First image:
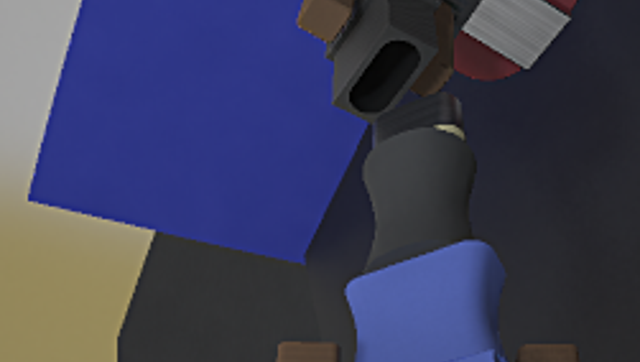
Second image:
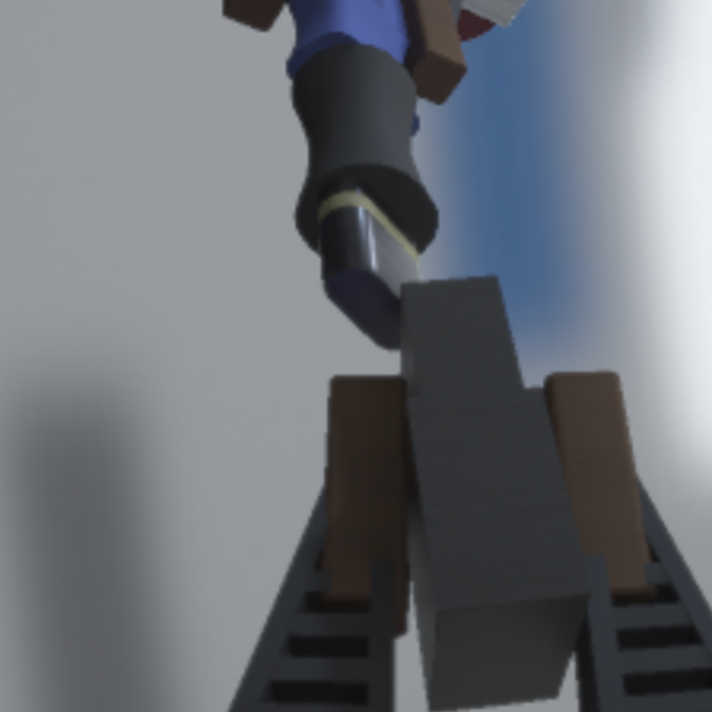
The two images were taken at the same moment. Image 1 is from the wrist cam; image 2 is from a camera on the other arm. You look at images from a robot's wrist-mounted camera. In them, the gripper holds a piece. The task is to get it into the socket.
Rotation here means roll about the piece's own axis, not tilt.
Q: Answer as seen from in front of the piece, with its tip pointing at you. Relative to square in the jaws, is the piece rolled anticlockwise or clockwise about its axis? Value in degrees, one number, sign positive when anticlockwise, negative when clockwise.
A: -27.4
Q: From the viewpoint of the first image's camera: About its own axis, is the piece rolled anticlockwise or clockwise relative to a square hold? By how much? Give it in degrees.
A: 27.4° anticlockwise
